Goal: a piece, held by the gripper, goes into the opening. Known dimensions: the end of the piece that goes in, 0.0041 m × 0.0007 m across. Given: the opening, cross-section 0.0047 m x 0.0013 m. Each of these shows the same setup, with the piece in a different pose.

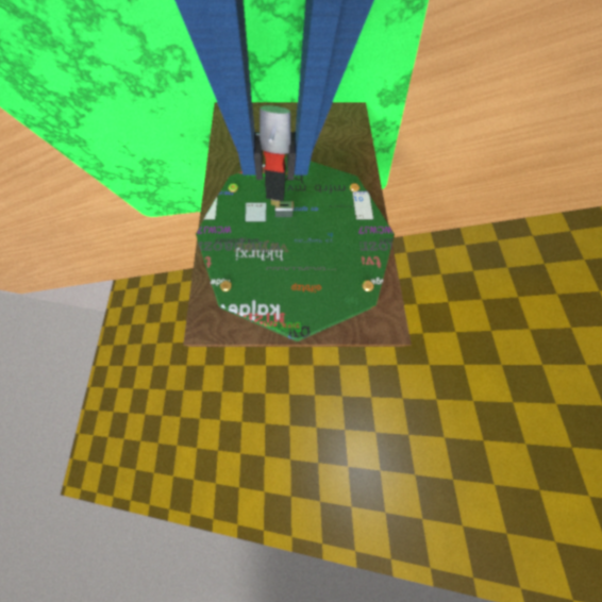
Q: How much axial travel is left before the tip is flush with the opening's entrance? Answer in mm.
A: 0.3 mm

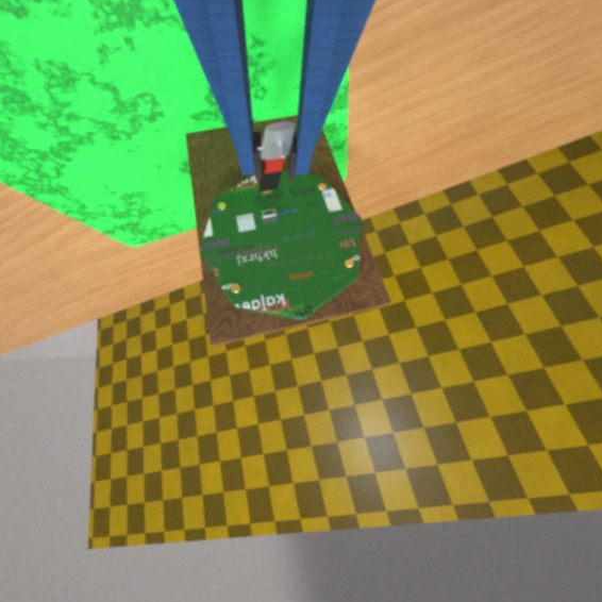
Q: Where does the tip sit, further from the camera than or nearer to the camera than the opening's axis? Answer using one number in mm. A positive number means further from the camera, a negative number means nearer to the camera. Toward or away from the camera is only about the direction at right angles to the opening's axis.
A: -4.0
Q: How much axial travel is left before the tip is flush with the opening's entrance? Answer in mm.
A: 26.1 mm

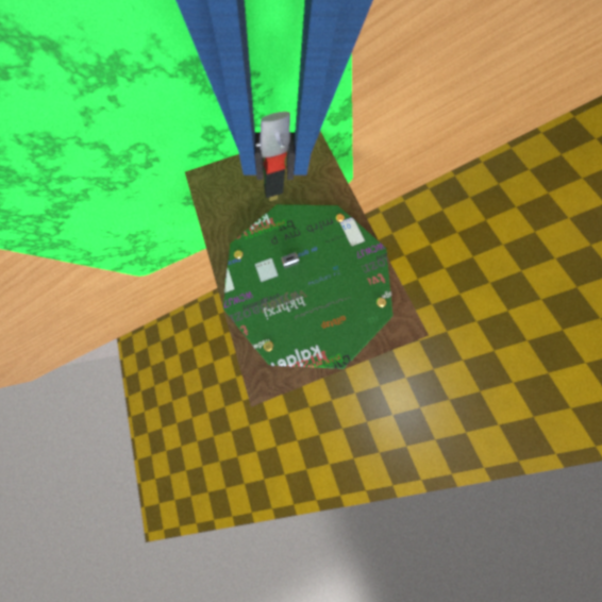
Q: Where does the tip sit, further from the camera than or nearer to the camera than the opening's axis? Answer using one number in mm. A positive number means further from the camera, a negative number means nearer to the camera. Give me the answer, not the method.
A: 22.1
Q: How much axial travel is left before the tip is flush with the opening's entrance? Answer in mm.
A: 26.9 mm

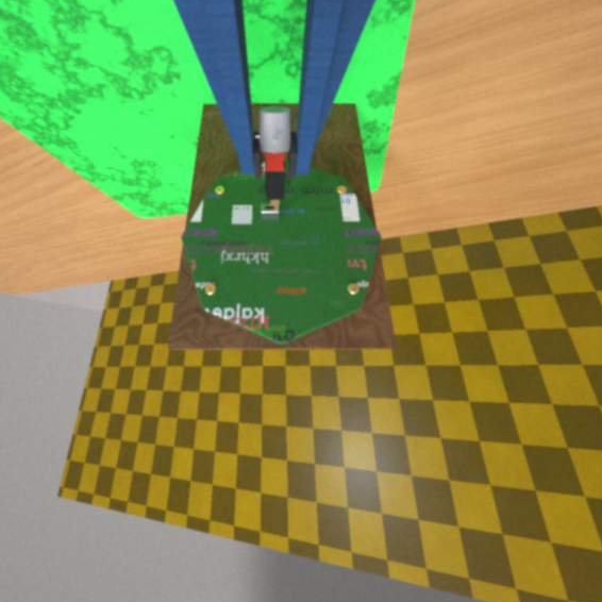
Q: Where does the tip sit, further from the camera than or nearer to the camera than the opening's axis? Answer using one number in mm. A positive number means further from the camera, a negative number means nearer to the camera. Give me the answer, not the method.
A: 1.5
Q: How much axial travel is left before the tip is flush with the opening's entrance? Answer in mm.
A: 0.2 mm

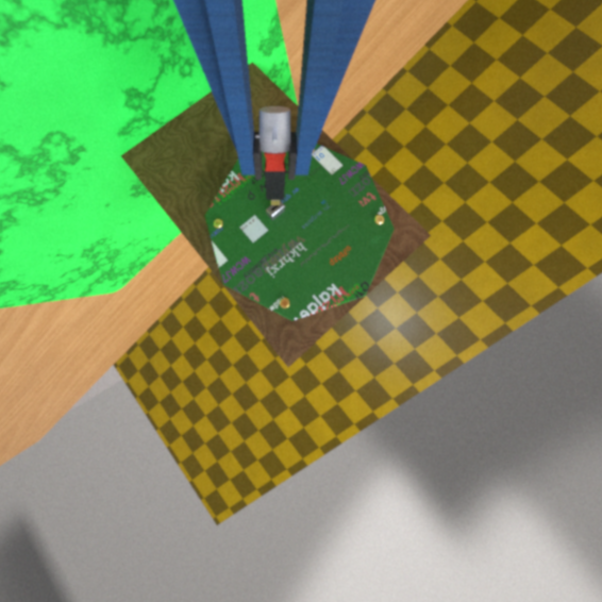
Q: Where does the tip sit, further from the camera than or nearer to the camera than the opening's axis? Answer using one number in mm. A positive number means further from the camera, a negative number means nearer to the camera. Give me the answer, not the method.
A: 0.1
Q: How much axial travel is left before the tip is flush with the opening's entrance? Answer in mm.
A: 3.8 mm
